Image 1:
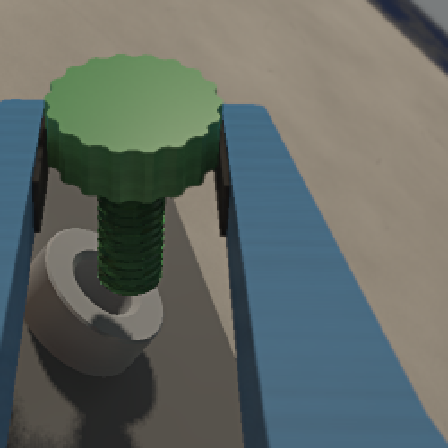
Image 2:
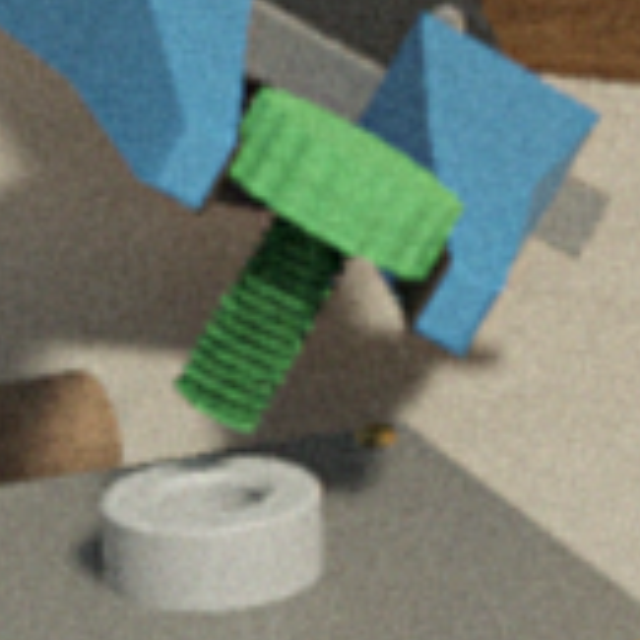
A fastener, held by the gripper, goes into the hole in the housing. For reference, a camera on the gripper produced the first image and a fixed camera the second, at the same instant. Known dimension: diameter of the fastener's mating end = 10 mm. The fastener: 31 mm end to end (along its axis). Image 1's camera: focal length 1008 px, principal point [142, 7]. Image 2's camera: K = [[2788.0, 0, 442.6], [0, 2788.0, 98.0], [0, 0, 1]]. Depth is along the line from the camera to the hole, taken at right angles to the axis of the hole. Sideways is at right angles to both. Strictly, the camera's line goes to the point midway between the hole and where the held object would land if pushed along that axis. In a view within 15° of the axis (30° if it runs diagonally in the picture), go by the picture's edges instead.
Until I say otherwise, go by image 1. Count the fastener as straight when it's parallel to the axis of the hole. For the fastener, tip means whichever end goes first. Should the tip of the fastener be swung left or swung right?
It should be swung left.
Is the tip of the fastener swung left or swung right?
It's swung right.
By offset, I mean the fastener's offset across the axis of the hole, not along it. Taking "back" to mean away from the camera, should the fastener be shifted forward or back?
back
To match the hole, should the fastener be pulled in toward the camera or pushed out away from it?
Pushed out
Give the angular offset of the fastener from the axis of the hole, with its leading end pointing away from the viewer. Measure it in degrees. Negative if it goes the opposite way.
17.2
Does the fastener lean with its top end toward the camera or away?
toward
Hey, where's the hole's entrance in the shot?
[106, 282]
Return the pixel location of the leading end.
[129, 273]
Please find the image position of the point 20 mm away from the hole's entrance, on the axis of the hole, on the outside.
[180, 196]
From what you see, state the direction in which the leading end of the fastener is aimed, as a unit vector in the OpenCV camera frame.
[-0.02, 0.88, 0.47]
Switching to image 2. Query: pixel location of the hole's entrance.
[210, 491]
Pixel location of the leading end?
[212, 406]
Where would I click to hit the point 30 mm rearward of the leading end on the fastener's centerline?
[359, 157]
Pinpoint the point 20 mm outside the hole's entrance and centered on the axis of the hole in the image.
[199, 301]
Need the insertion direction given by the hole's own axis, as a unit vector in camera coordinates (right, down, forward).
[0.04, 0.98, 0.20]
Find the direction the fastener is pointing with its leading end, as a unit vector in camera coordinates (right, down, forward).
[-0.51, 0.86, 0.10]
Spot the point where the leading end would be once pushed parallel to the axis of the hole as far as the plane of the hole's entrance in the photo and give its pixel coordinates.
[216, 474]
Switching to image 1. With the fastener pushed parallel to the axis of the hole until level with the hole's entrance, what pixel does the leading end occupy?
[102, 304]
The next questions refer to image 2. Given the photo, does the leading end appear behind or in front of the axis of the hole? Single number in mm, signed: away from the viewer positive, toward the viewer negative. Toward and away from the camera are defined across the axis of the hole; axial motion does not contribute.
5.3
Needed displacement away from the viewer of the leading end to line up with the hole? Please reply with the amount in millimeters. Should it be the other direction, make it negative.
-5.3
